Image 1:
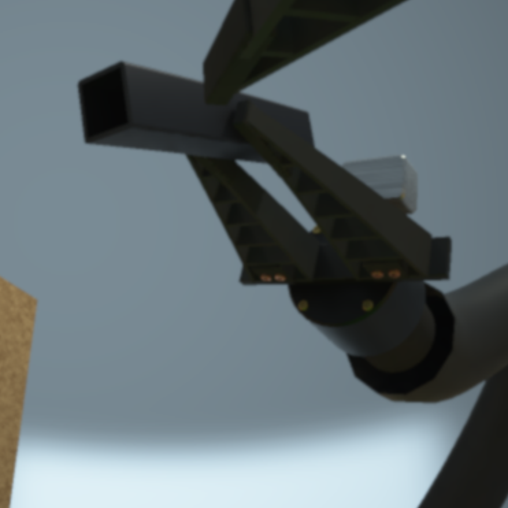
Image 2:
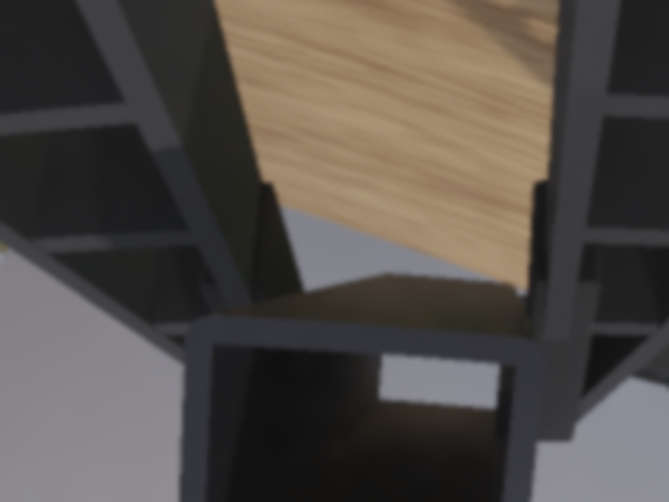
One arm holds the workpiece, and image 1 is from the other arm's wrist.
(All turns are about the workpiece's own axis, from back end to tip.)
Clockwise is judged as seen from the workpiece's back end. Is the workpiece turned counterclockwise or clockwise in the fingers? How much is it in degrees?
clockwise, 5 degrees
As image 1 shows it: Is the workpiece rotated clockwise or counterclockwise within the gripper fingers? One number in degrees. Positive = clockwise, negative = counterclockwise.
-5
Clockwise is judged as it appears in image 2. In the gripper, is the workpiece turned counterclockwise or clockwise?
clockwise
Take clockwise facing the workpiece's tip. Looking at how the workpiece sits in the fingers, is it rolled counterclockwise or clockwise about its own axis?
counterclockwise
